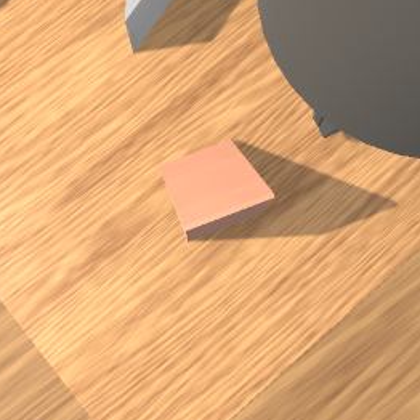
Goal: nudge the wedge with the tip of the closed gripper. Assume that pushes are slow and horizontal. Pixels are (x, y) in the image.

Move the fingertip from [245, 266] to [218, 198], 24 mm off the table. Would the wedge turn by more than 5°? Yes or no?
No
